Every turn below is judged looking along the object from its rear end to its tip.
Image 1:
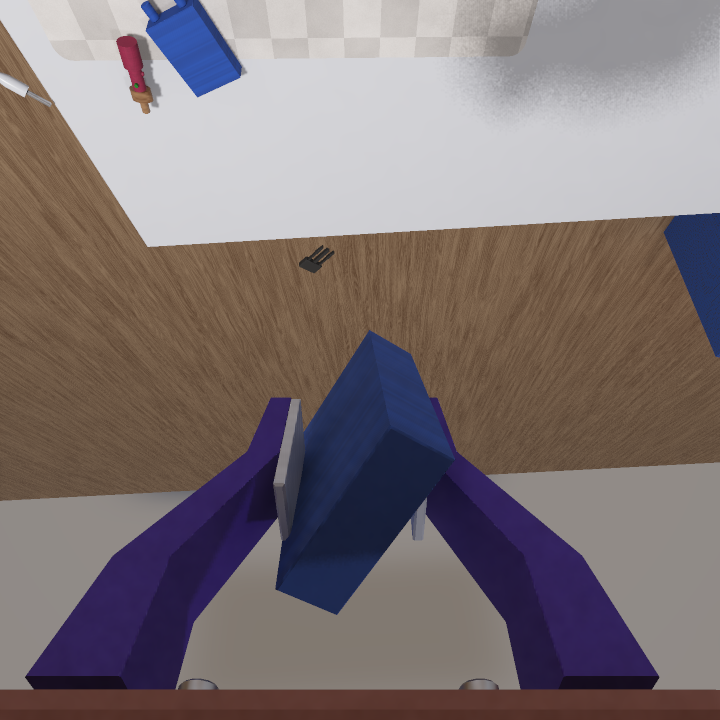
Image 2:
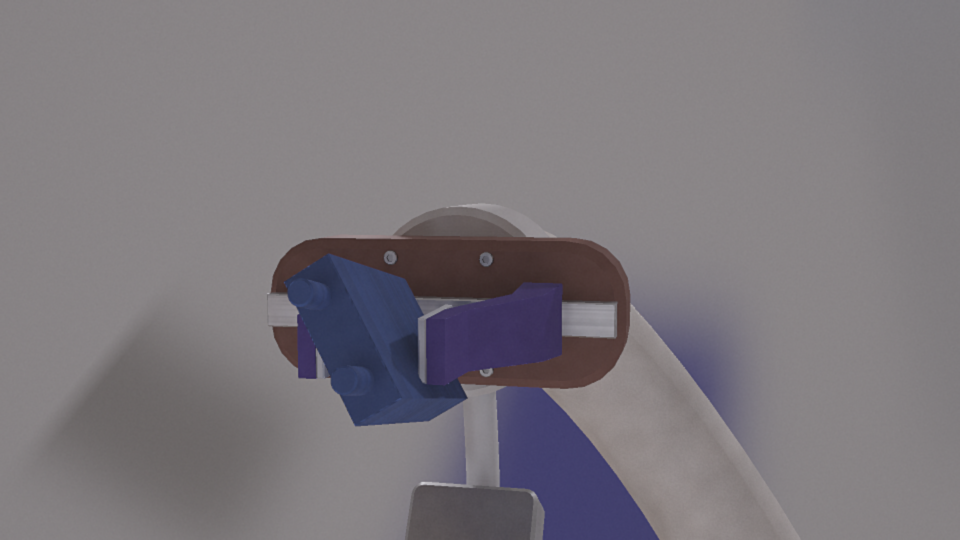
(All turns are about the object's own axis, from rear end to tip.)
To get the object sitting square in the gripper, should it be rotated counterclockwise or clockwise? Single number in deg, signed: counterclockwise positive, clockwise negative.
31.9
